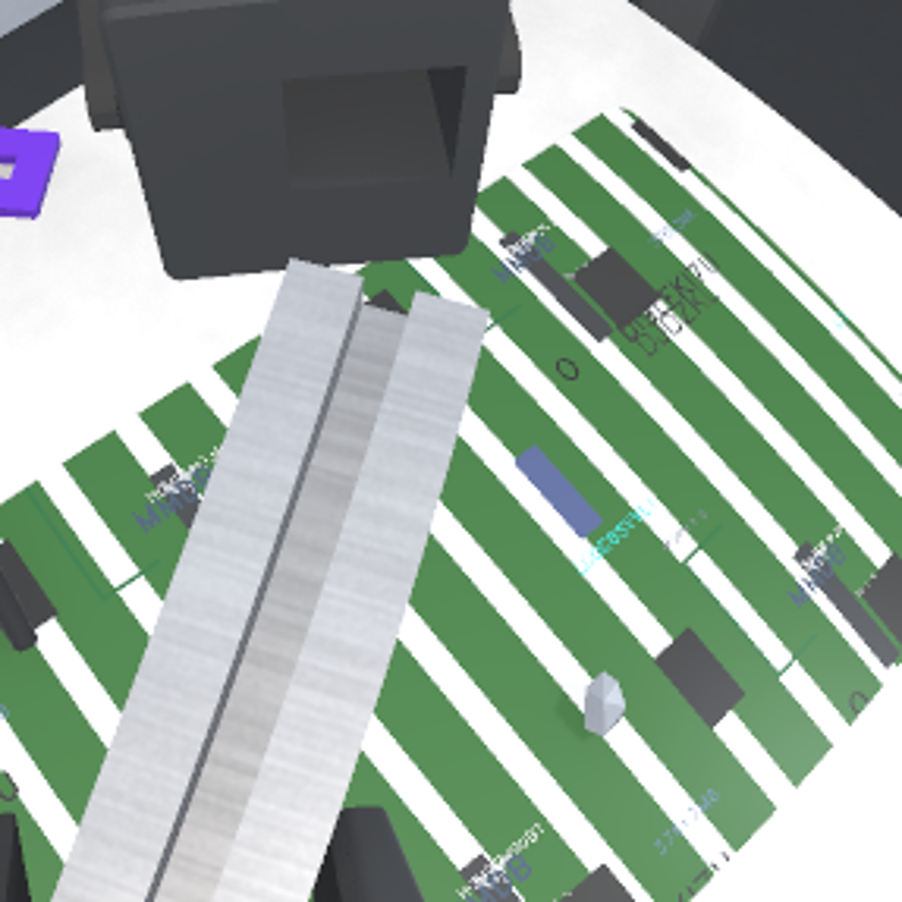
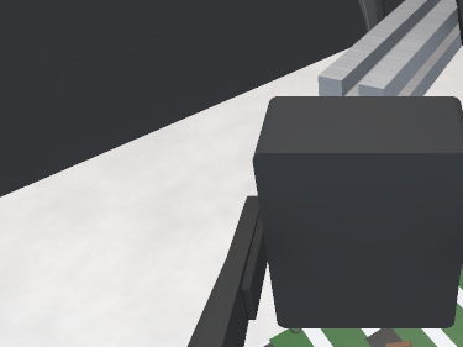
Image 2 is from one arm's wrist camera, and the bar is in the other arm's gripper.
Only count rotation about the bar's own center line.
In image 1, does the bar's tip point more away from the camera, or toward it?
away

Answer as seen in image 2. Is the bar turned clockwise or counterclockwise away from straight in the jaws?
clockwise

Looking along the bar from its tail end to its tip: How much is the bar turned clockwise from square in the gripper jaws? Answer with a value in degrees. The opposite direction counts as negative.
-10

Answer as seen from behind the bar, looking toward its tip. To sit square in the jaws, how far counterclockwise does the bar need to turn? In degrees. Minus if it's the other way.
-10
